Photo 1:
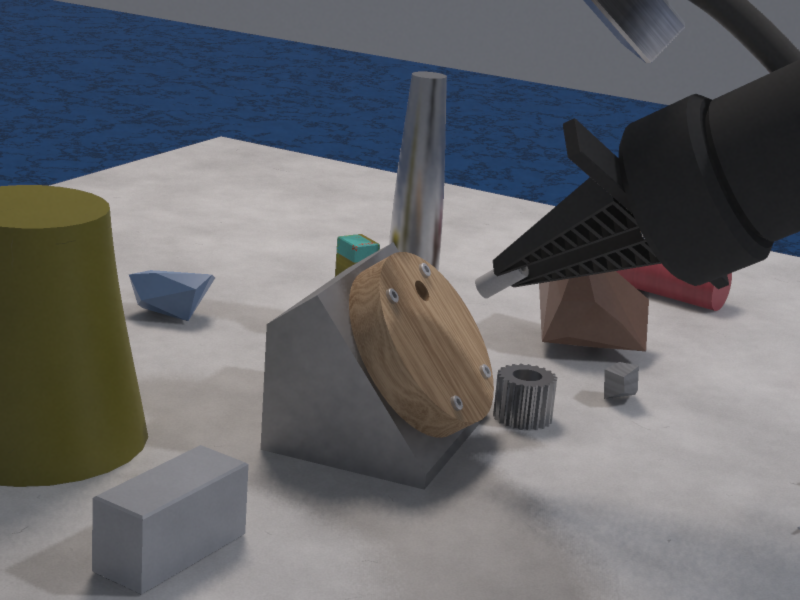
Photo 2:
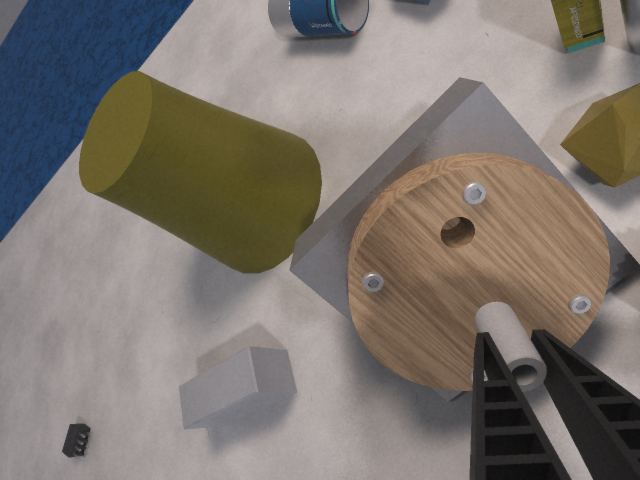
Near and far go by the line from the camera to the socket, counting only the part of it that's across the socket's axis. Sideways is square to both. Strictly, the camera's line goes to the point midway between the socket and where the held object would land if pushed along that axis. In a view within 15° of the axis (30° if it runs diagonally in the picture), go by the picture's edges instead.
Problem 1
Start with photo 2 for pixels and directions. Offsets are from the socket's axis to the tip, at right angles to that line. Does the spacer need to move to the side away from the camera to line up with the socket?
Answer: No

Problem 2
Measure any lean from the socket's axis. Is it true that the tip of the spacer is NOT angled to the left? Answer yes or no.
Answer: yes

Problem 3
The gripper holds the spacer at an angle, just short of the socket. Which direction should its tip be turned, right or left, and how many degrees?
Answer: Left, 2 degrees
